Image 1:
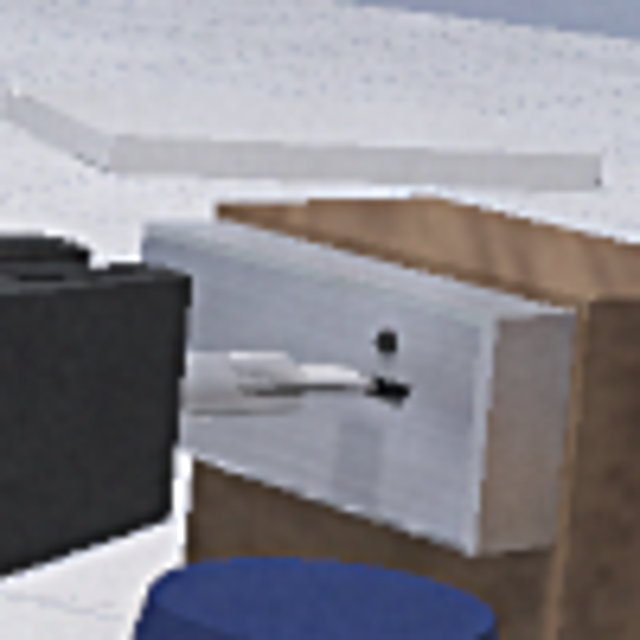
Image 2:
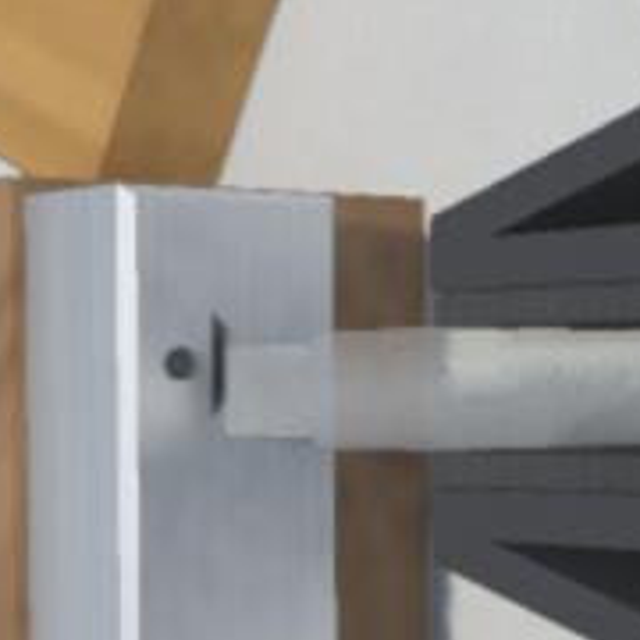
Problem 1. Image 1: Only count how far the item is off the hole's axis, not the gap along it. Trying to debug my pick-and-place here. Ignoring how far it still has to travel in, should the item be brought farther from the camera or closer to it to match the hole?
Closer
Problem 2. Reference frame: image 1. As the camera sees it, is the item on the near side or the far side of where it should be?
the far side
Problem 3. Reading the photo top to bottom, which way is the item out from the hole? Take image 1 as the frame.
Toward the top
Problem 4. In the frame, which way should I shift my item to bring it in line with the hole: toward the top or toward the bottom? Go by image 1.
bottom
